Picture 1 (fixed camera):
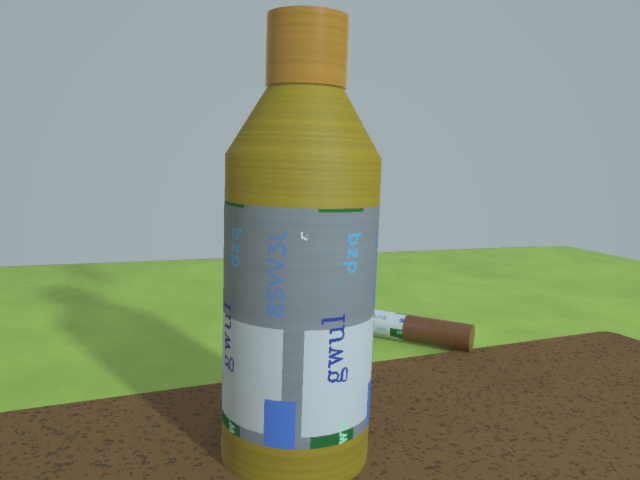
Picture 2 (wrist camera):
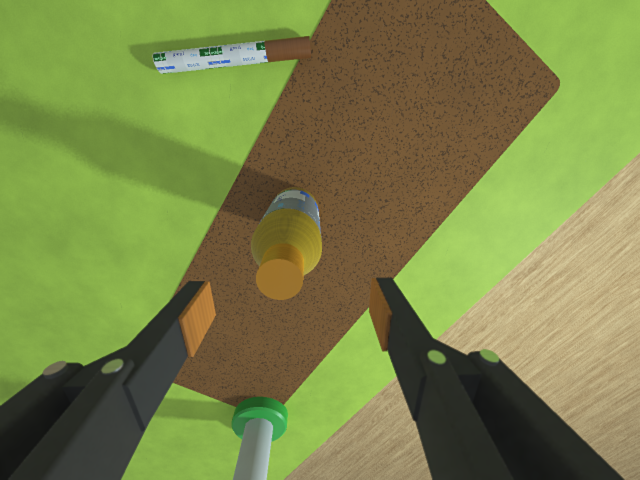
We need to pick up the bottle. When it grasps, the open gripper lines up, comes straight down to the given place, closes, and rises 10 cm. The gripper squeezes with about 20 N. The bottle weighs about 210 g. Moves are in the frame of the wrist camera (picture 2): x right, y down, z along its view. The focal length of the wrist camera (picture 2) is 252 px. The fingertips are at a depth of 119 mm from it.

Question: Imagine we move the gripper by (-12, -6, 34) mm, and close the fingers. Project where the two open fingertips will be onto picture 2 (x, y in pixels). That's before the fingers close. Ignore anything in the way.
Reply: (217, 274) and (339, 272)

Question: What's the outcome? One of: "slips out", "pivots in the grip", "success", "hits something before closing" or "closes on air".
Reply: success
